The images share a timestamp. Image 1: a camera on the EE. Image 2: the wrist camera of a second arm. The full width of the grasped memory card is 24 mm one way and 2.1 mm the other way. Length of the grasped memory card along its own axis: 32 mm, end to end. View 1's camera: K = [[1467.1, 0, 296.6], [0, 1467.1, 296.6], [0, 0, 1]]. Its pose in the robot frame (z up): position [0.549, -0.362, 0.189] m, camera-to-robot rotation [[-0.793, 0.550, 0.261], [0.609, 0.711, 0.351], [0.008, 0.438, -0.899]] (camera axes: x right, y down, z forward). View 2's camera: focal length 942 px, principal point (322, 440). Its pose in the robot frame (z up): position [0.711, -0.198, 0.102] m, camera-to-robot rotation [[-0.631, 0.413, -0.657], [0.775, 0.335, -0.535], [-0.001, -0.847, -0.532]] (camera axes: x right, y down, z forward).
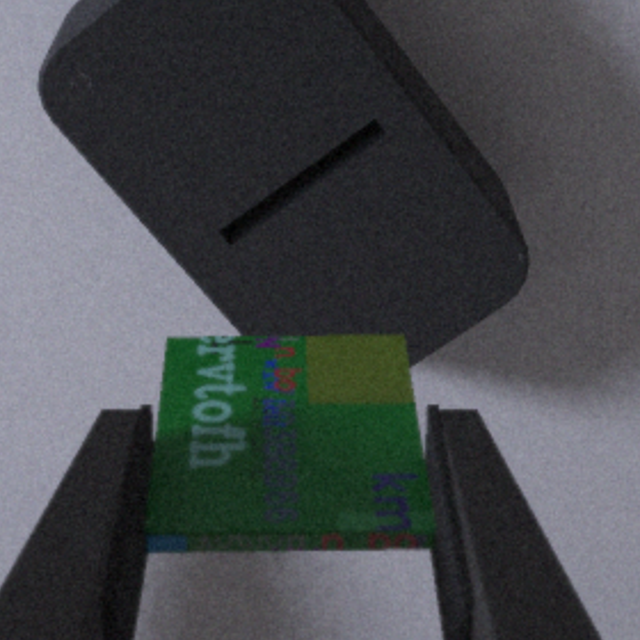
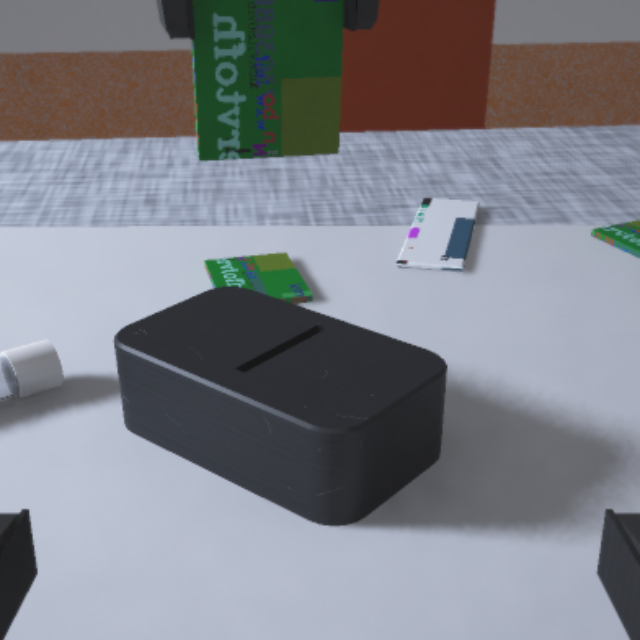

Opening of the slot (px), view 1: (301, 183)
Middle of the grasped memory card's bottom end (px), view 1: (285, 343)
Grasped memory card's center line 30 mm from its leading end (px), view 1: (290, 527)
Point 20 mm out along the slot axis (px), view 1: (303, 249)
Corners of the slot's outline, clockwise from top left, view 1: (218, 231), (374, 118), (387, 134), (230, 246)
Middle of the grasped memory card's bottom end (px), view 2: (269, 155)
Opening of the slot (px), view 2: (282, 347)
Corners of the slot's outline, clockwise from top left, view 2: (234, 368), (317, 324), (327, 328), (244, 372)
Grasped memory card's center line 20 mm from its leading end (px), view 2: (267, 29)
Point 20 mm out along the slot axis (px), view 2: (280, 248)
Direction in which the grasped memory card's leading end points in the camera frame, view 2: [-0.02, 0.82, 0.57]
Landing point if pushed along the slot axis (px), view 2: (275, 354)
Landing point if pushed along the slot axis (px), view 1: (285, 202)

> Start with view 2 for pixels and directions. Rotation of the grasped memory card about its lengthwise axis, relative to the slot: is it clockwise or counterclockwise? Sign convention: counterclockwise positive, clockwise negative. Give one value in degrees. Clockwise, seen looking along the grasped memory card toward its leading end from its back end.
-38

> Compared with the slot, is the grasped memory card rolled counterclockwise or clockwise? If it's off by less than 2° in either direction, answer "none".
Clockwise

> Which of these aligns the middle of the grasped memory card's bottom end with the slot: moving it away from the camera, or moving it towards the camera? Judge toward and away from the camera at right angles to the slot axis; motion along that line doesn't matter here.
Away

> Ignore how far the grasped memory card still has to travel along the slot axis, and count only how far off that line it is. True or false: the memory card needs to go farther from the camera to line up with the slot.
True

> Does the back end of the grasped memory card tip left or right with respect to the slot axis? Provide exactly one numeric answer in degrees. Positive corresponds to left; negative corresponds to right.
-1

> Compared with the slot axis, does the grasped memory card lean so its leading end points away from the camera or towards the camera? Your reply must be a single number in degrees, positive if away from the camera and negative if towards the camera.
3
